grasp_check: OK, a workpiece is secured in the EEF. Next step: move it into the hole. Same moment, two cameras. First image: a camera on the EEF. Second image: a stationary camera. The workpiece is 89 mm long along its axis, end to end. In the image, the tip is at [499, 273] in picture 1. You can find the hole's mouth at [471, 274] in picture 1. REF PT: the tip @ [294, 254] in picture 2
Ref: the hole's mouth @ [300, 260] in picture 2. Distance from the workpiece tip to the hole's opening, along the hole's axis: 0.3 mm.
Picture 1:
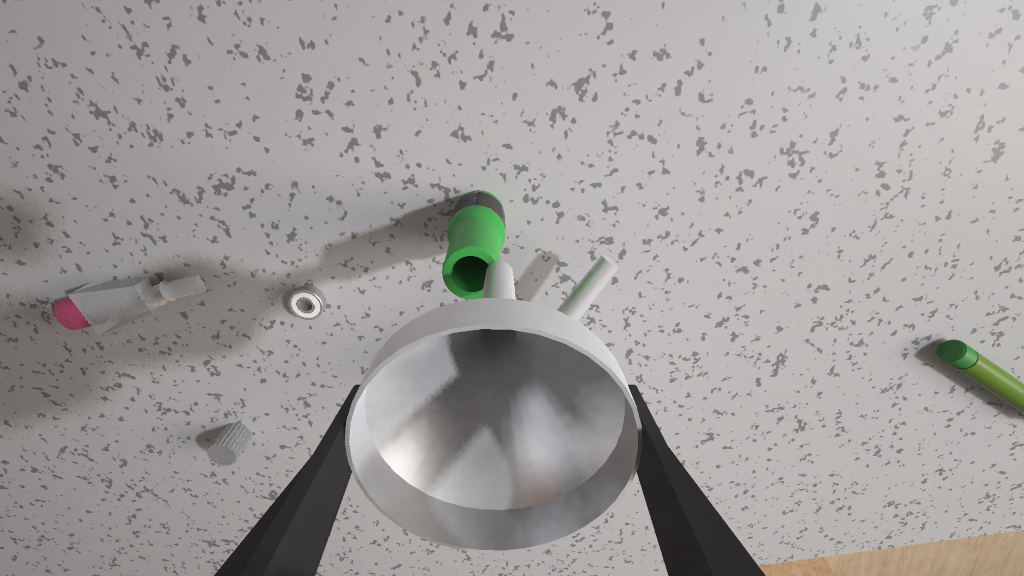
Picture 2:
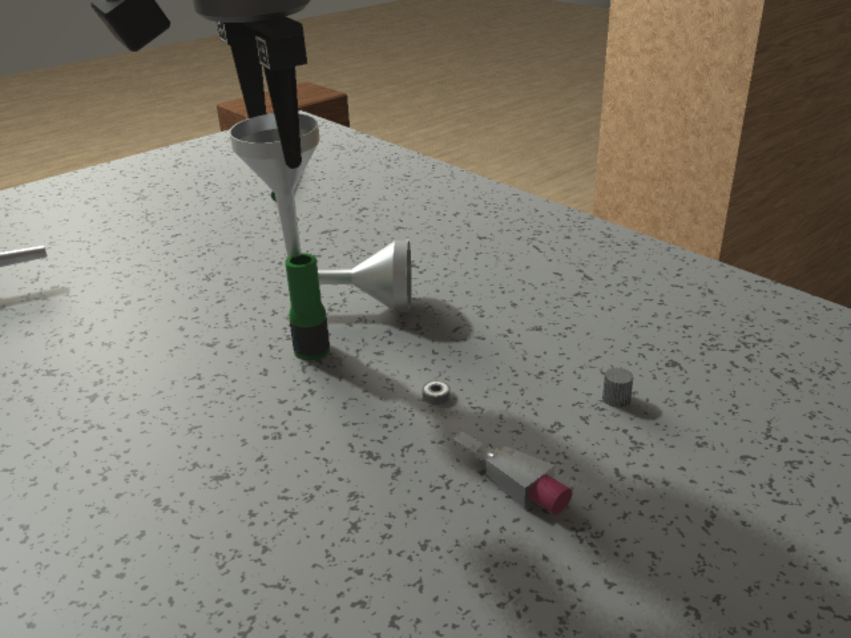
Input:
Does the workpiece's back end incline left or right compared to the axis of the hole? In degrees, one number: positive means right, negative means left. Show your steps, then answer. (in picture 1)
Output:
Tip at [499, 273]
50 mm back along its center line: [497, 345]
If it were straight, that would be at [499, 350]
The difference has a component of 2.6 px left
At about 3.81 px/mm, that's 2.6 / 3.81 = 0.7 mm
Its back end leans asin(0.7 / 50) = 1° that way, so its tip points right
So: -1

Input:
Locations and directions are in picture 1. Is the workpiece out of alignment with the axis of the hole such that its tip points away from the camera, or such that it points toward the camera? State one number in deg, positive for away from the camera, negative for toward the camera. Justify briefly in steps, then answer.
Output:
Tip at [499, 273]
50 mm back along its center line: [497, 345]
If it were straight, that would be at [499, 350]
The difference has a component of 5.0 px toward the camera
At about 3.21 px/mm, that's 5.0 / 3.21 = 1.6 mm
Its back end leans asin(1.6 / 50) = 2° that way, so its tip points away from the camera
So: 2

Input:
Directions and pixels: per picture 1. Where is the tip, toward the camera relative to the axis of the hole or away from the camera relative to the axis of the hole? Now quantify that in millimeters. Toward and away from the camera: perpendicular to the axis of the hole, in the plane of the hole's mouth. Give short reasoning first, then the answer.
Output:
Picture 1: tip at [499, 273], hole at [471, 274]
Picture 2: tip at [294, 254], hole at [300, 260]
Let g be the gap along the axis, d the offset away from picture 1's camera, and s the offset to the right in picture 1
s ≈ 10.1 mm
In picture 1 it looks -1.8 mm out along the axis: 0.41 g + 0.91 d - 0.07 s = -1.8
In picture 2 it looks 4.5 mm out along the axis: 0.9 g + 0.11 d + 0.43 s = 4.5
Solving: g = 0.3 mm, d = -1.4 mm
So: 1.4 mm toward
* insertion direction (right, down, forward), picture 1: [-0.01, -0.45, 0.89]
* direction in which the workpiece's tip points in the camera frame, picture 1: [0.00, -0.42, 0.91]
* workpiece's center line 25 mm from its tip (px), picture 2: [288, 220]
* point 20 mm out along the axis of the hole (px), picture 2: [297, 232]
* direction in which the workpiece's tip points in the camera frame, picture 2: [0.05, 0.84, 0.54]
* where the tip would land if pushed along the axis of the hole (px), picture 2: [294, 254]
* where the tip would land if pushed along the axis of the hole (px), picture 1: [499, 272]

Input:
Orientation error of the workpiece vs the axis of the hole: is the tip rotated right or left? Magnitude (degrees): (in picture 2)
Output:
2° right

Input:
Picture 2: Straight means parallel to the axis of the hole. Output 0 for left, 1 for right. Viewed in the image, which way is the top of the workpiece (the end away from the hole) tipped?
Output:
0
